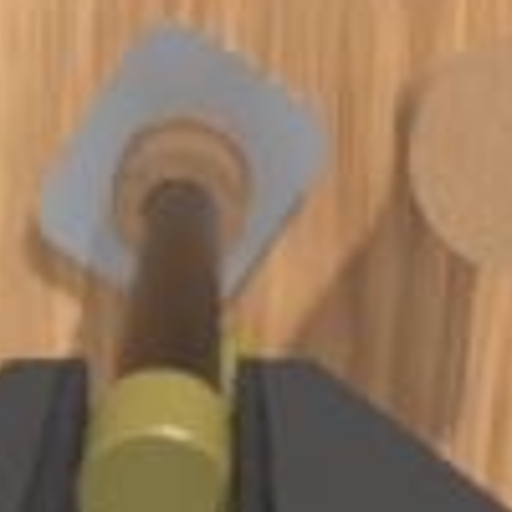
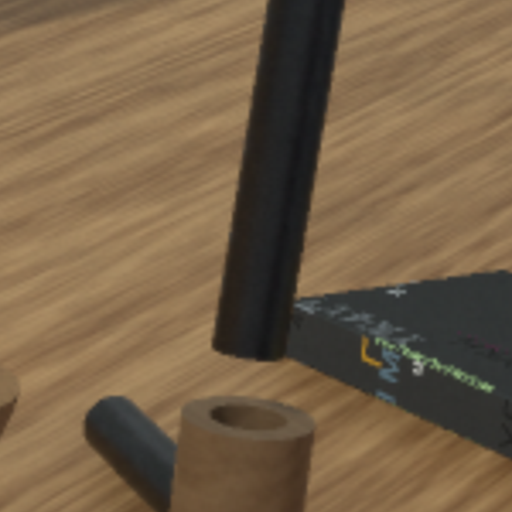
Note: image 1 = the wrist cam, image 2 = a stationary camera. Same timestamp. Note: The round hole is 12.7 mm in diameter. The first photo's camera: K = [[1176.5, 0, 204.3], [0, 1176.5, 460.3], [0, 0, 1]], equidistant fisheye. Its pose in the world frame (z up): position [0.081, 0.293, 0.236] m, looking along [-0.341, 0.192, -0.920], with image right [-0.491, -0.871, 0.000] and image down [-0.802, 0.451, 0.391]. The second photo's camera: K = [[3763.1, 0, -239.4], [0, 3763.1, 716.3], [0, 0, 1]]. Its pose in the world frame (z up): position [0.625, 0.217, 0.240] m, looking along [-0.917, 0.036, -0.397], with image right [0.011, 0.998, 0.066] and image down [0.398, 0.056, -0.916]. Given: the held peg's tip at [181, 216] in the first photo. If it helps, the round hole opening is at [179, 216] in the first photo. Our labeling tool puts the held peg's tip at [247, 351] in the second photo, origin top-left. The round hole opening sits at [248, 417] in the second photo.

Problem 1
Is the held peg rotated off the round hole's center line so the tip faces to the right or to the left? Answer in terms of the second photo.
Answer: left
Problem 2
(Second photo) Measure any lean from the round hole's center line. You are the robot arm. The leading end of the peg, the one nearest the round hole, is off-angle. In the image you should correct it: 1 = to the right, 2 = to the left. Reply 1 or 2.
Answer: 1
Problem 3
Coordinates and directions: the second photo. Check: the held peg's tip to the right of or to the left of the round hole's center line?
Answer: left
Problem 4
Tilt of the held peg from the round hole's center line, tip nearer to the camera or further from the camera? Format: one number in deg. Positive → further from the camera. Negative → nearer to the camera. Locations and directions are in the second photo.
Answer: -5
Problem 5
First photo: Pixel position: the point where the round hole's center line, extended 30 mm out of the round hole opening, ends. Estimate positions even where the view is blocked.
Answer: [174, 258]
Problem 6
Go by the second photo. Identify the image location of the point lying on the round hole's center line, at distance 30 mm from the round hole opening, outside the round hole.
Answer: [270, 237]
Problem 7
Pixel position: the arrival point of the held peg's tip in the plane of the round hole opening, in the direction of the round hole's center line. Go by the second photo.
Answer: [239, 420]
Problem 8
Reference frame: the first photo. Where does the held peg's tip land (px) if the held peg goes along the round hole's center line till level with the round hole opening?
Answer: [183, 203]
